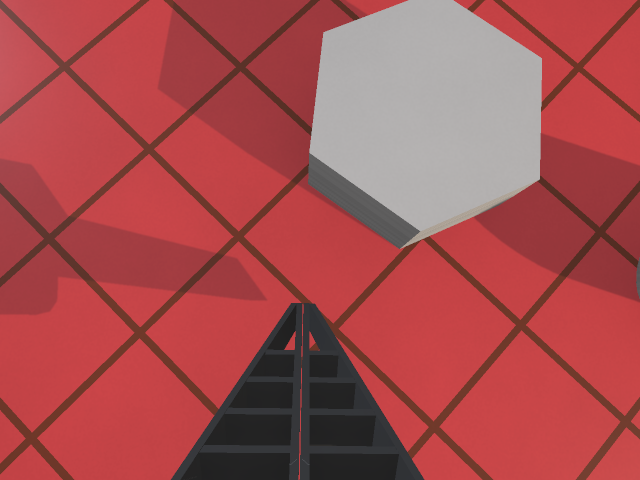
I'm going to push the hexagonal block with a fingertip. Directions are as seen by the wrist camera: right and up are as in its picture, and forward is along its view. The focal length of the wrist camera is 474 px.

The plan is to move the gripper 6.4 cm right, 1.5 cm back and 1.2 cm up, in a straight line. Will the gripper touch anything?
No.
